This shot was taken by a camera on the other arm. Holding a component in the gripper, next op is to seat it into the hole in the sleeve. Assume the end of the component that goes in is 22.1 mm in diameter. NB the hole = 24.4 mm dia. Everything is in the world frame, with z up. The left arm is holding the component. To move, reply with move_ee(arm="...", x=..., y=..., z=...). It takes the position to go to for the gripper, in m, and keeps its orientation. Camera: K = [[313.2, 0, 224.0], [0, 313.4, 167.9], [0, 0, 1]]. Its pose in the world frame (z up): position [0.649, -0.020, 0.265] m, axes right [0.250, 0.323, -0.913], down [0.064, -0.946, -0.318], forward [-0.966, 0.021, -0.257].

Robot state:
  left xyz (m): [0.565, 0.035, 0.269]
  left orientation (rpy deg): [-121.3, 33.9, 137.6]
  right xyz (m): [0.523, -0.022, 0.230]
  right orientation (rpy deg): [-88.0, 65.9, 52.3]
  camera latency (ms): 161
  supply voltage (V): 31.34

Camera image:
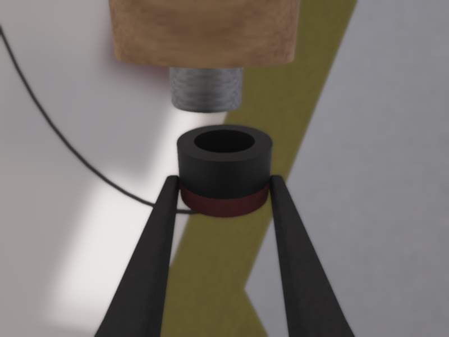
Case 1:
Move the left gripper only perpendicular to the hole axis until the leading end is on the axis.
move_ee(arm="left", x=0.550, y=0.045, z=0.262)
